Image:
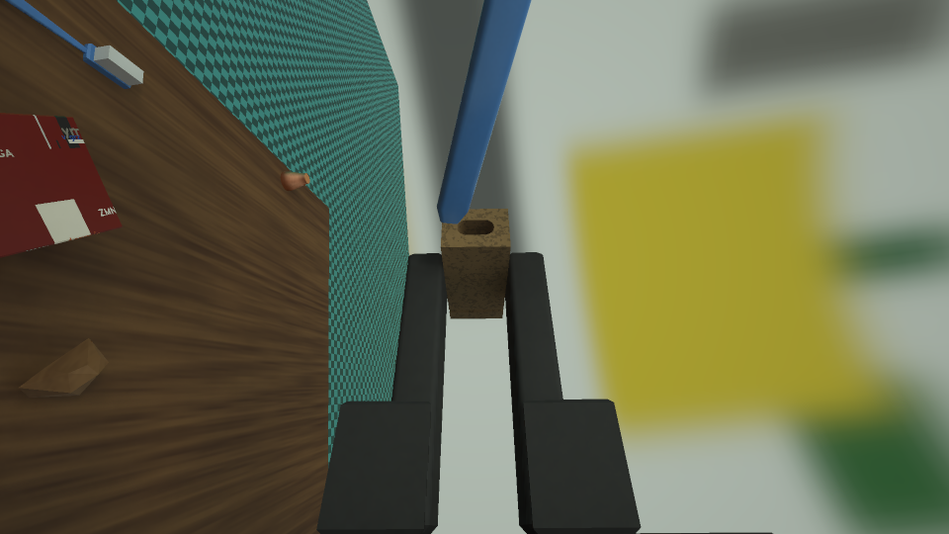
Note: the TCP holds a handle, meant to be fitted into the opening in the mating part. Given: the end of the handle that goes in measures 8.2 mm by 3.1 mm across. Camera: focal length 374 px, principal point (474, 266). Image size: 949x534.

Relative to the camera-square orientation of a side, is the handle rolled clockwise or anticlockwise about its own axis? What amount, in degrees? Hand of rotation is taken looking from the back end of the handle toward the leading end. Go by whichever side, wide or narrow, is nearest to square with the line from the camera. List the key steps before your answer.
Across its leading end, its midline runs from (440, 220) to (458, 222)
Square to the camera, that would run from (440, 218) to (458, 223)
So it's rolled about 18° anticlockwise
Answer: 18° anticlockwise
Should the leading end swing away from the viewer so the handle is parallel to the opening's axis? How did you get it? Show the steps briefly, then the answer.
If it were straight, the handle would be seen about 42° from end-on
It's seen about 56° from end-on
Its back end leans 56 - 42 = 14° away from the viewer, so its leading end points toward the viewer
Answer: Yes
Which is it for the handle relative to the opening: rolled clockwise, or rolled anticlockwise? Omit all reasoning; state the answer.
Anticlockwise
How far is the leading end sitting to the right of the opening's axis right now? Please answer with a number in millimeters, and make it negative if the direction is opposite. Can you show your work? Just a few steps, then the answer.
Leading end at (449, 221), opening at (475, 227)
Gap along the axis ≈ 8.3 mm
Pushed straight in, it lands at (451, 241)
Its miss has a component of 25.0 px to the left
Scale that way ≈ 3.59 px/mm
Offset = 25.0 / 3.59 = 7.0 mm
Answer: -7.0
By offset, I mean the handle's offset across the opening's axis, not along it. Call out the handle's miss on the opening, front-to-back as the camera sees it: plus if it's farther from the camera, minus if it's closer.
-4.7 mm
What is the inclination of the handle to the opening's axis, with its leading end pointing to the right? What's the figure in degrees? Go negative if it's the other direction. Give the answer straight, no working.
-16
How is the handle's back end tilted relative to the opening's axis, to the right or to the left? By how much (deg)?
16° right
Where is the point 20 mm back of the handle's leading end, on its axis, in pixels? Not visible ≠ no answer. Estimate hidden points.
(468, 149)
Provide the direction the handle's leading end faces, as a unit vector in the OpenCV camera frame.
[-0.26, 0.72, 0.64]
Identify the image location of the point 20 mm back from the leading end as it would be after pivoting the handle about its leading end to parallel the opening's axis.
(443, 158)
